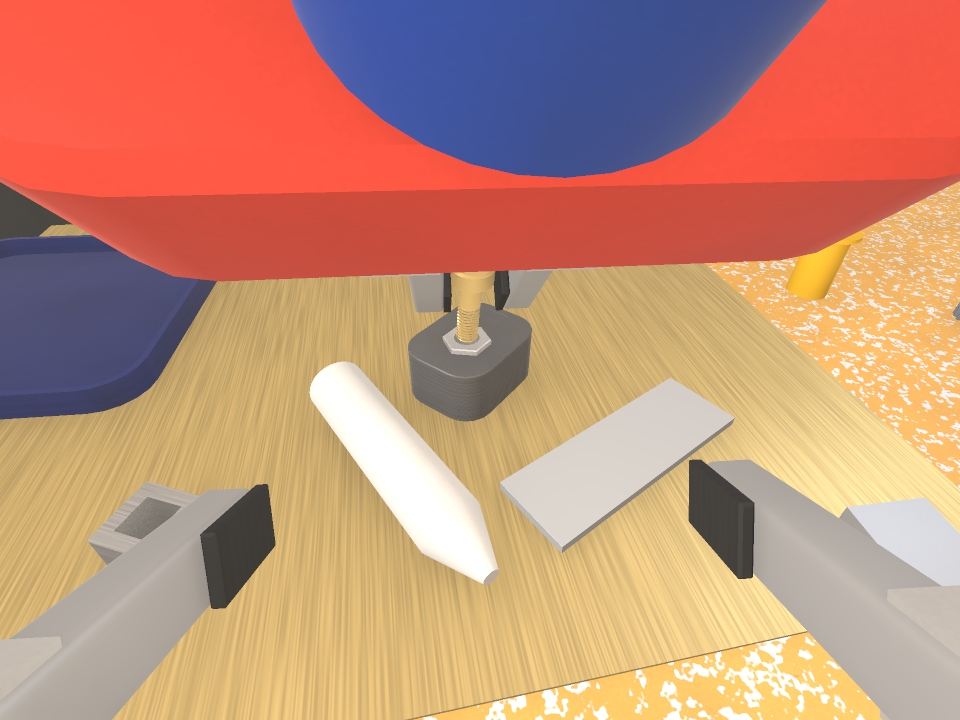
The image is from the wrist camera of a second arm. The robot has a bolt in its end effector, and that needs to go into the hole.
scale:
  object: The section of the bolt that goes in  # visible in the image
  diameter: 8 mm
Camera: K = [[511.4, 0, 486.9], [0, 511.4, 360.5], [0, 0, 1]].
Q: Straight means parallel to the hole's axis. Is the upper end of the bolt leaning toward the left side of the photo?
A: No
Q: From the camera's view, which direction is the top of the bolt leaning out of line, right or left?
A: Right
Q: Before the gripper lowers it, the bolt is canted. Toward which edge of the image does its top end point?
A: Right
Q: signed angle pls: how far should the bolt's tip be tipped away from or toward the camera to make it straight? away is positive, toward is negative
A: -6°
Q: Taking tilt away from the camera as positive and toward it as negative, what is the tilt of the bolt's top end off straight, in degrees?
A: -6°
